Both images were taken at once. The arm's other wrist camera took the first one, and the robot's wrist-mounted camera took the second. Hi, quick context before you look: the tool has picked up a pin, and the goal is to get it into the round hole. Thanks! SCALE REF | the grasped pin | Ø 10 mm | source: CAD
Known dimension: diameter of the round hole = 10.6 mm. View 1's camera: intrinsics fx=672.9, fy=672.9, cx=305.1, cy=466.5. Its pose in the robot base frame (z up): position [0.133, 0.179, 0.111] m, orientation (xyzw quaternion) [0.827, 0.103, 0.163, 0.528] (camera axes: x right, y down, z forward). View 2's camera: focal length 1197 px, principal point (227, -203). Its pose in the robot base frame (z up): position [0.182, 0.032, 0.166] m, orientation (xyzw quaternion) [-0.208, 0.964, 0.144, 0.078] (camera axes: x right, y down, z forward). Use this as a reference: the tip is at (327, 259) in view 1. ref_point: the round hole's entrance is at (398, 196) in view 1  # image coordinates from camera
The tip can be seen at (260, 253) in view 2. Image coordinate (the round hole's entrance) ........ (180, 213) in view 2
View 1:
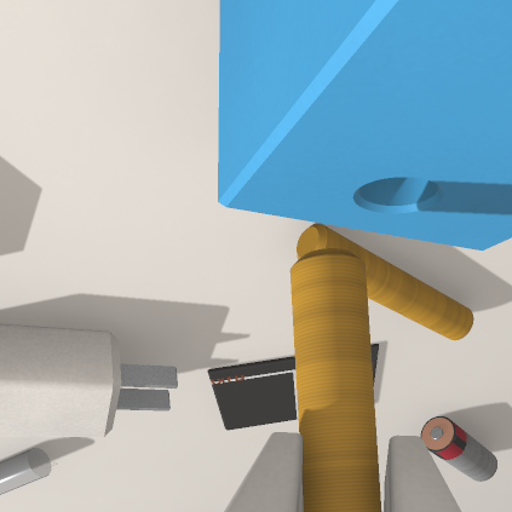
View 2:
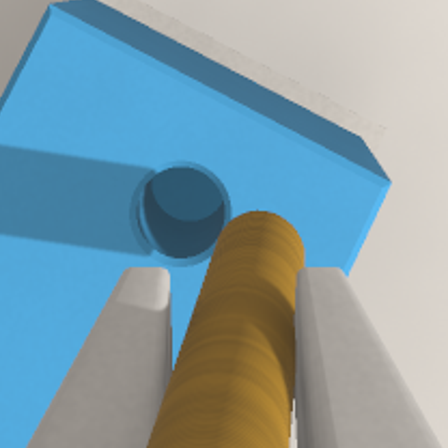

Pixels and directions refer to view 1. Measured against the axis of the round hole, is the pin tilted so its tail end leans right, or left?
Right
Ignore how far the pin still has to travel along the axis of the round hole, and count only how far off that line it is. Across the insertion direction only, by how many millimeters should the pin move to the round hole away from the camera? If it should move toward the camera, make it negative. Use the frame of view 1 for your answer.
+3 mm
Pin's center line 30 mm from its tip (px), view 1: (340, 485)
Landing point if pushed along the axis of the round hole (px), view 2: (259, 235)
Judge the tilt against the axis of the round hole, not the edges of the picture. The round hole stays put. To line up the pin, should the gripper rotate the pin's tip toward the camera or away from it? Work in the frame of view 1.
Rotate the tip 4° toward the camera.
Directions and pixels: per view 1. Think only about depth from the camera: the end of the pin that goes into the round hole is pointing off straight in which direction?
Away from the camera
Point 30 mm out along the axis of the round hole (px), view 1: (395, 418)
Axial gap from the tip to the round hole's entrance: 9 mm
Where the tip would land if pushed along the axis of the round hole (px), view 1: (327, 190)
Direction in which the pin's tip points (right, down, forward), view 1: [-0.06, -1.00, 0.07]
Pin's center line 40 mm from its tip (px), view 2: (228, 408)
